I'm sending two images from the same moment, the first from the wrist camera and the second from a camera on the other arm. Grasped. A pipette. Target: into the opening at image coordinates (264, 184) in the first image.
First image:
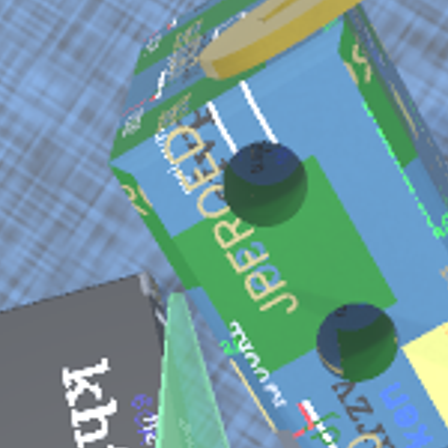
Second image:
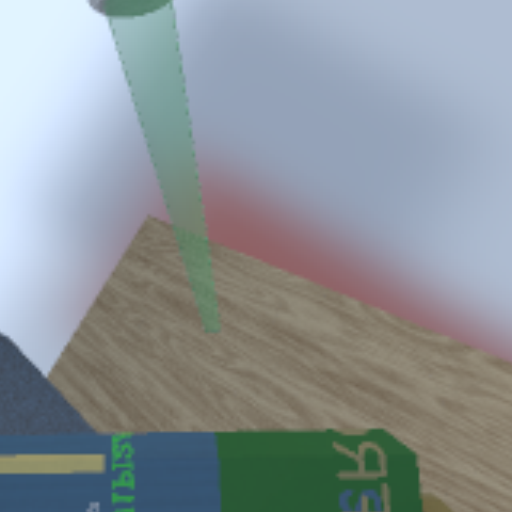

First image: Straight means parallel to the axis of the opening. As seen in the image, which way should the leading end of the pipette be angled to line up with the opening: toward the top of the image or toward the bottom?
bottom
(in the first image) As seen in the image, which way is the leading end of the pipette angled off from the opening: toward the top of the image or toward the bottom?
top
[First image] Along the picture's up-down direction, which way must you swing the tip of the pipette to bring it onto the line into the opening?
Downward
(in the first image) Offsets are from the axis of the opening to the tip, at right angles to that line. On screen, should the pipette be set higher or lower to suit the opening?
higher
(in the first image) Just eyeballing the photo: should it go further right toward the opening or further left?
It should go further right.
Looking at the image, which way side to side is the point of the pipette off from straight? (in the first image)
Left
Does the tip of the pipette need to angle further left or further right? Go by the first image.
Further right
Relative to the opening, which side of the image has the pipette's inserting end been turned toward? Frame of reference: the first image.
Left
